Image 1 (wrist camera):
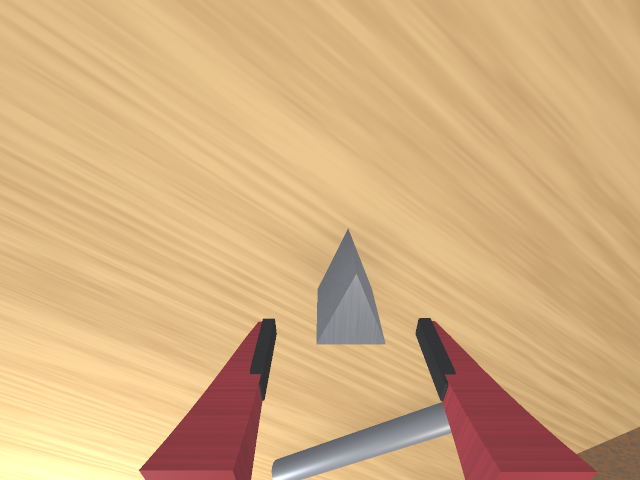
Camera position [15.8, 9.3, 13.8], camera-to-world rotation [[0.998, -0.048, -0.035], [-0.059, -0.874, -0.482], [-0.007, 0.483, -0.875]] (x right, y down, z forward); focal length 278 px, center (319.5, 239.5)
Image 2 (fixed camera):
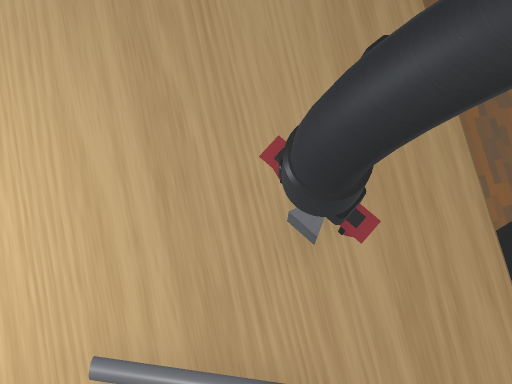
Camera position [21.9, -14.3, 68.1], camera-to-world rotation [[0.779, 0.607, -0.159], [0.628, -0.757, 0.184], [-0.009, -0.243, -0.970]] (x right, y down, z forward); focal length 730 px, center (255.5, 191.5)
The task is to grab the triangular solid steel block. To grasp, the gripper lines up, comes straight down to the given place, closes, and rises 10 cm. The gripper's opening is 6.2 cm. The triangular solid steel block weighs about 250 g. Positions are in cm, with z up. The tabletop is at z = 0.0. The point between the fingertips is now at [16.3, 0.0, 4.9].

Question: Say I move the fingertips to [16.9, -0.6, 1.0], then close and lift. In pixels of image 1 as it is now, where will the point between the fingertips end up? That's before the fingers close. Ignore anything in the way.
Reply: [351, 282]

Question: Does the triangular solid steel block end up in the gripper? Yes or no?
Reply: Yes
